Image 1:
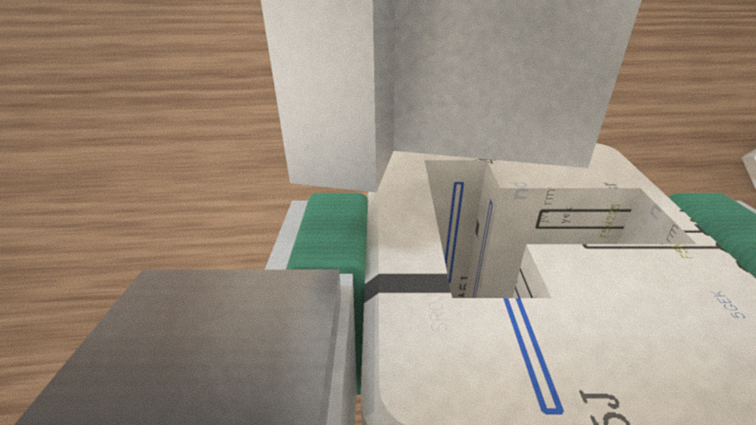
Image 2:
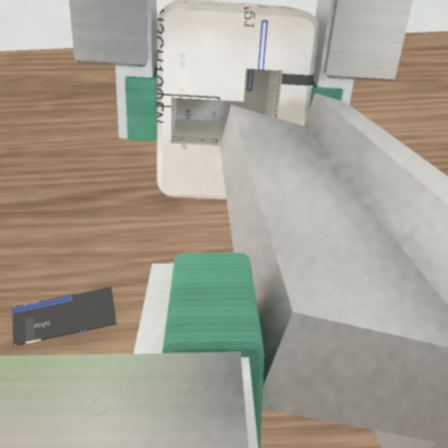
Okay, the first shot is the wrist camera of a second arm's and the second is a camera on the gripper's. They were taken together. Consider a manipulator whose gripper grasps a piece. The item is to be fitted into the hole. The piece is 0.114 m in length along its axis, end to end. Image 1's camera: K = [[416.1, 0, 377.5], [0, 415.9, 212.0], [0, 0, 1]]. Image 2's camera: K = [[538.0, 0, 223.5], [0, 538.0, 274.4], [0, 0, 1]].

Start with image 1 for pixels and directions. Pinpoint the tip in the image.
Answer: (449, 133)
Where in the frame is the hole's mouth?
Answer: (550, 213)
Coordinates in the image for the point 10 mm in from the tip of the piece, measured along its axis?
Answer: (457, 54)
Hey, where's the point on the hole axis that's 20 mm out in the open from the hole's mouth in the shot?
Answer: (590, 71)
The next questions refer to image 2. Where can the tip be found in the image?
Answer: (276, 140)
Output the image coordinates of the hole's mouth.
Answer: (224, 123)
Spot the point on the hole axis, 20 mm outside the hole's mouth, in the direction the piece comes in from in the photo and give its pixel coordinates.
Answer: (226, 140)
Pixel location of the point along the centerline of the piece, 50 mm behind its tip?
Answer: (306, 196)
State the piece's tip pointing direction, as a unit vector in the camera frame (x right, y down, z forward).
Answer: [-0.04, -0.46, 0.89]
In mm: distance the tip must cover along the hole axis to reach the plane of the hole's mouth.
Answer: 12 mm
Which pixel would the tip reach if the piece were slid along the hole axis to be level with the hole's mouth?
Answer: (272, 131)
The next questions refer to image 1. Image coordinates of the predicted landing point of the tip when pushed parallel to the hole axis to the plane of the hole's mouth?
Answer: (442, 207)
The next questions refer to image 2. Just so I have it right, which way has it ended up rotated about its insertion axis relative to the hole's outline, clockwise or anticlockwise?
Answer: Clockwise
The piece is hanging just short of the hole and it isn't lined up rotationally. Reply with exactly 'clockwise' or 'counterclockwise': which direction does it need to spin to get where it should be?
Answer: counterclockwise
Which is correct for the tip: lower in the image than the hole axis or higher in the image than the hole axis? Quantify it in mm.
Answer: Lower, 2 mm
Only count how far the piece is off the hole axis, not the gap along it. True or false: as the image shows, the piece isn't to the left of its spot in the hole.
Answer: True
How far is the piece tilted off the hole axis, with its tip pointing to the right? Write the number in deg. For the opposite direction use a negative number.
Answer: -1
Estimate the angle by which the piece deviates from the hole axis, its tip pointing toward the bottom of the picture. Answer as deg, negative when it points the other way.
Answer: 1
